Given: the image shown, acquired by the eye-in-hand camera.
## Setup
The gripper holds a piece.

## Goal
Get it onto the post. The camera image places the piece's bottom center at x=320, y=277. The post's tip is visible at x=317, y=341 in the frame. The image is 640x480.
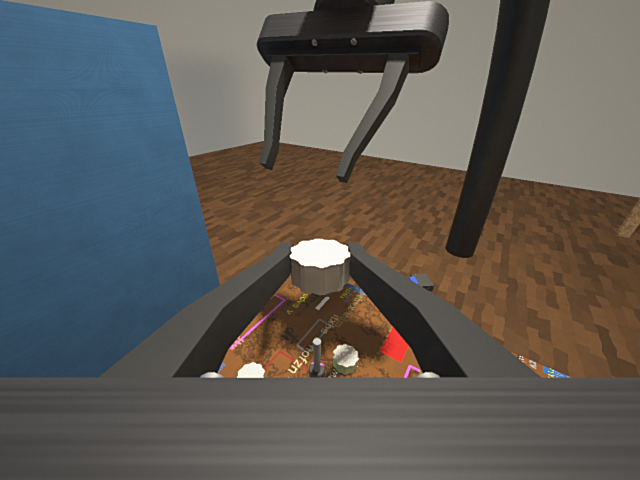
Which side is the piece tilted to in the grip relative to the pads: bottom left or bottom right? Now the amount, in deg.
0.0°
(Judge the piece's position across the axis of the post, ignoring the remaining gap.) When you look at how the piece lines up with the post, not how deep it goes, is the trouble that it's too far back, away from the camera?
No
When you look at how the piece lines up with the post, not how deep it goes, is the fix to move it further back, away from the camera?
Yes
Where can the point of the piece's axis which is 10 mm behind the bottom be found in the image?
x=320, y=261
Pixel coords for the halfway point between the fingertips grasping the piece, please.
x=320, y=252
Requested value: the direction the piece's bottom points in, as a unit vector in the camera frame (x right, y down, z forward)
[0.00, 0.91, 0.42]
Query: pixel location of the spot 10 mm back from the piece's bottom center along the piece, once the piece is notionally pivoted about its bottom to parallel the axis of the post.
x=320, y=262
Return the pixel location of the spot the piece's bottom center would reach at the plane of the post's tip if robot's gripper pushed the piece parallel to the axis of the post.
x=319, y=351
